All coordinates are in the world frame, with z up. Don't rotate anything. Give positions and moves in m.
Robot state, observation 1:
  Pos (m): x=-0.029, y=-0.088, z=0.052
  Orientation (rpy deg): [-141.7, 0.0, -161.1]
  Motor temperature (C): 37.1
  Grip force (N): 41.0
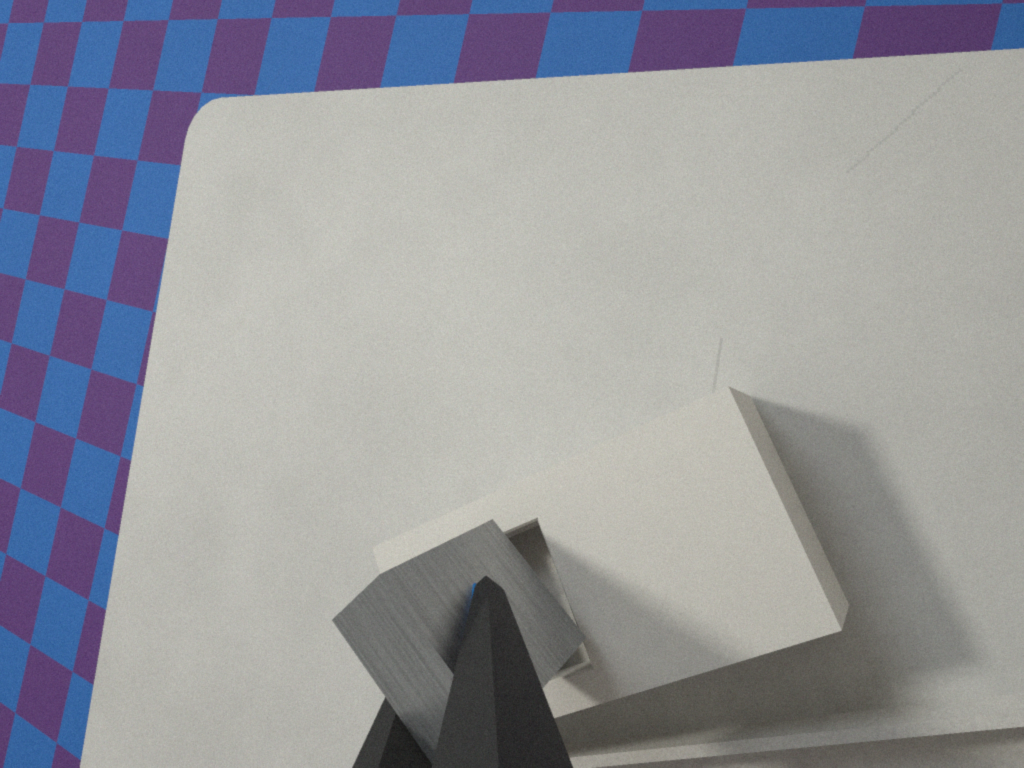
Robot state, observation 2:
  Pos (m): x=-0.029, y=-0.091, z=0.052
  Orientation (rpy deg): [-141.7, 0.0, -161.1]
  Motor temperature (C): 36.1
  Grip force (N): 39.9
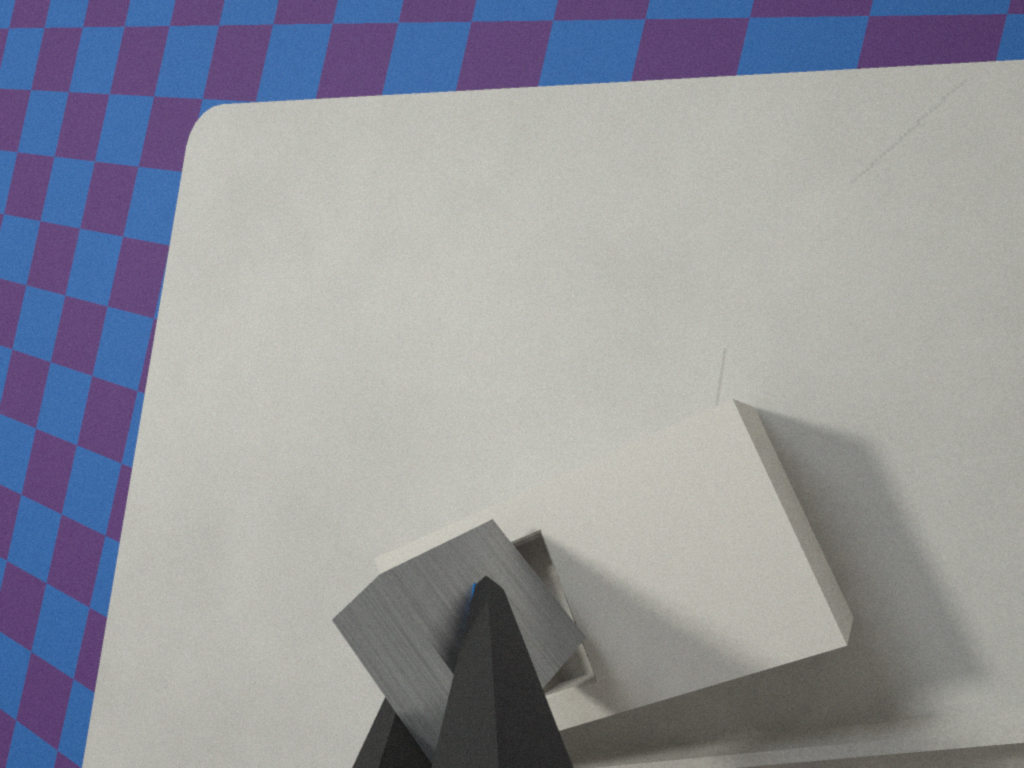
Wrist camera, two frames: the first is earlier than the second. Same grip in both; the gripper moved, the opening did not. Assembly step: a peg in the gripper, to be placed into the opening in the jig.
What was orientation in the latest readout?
[-141.7, 0.0, -161.1]
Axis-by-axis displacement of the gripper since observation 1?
x=0.000, y=-0.003, z=0.000
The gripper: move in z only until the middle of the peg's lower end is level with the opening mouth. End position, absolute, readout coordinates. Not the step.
x=-0.029, y=-0.091, z=0.047
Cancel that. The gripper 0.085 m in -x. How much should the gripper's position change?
x=-0.085, y=0.000, z=0.000
